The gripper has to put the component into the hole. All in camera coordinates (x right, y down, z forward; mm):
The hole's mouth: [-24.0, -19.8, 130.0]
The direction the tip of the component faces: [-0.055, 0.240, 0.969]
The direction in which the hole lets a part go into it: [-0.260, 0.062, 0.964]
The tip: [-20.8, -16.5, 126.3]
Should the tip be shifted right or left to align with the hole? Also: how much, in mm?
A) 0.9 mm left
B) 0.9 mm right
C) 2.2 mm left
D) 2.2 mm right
C

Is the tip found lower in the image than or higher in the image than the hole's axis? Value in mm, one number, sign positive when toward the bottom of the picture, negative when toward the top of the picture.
3.5

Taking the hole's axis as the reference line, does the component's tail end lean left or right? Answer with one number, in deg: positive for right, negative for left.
-12

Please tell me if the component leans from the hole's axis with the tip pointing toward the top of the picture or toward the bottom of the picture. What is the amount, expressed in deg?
10° down
